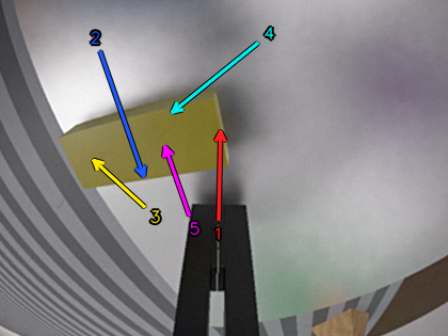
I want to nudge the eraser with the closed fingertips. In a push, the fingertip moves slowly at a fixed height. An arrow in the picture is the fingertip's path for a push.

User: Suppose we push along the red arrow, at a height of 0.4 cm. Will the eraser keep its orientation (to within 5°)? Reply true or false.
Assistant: false
